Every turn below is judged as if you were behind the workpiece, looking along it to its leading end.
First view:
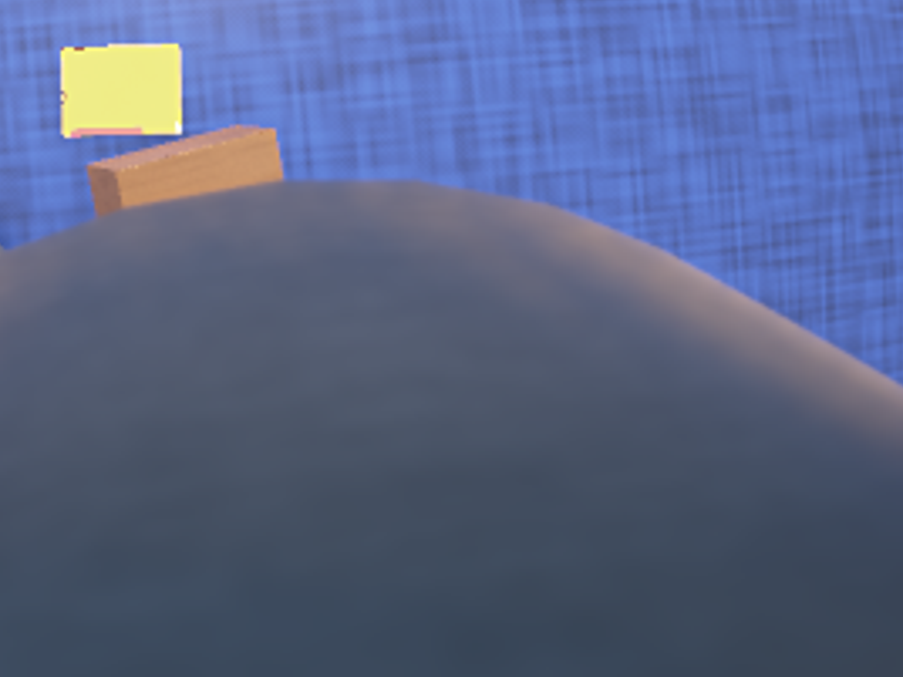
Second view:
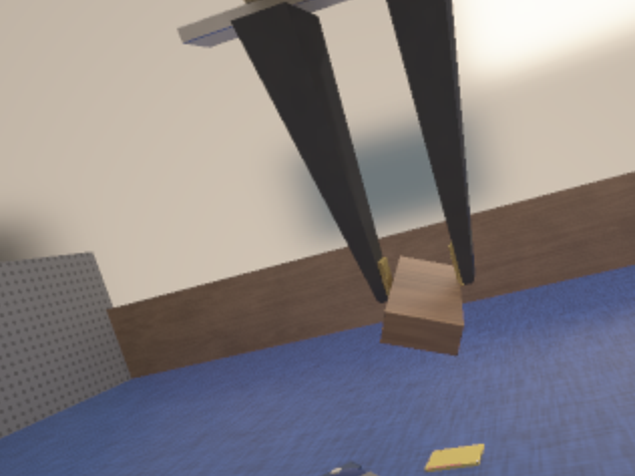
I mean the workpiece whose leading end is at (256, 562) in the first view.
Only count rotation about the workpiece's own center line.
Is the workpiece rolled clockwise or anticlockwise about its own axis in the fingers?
Anticlockwise
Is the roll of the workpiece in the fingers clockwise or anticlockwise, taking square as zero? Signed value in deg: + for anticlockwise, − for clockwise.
+25
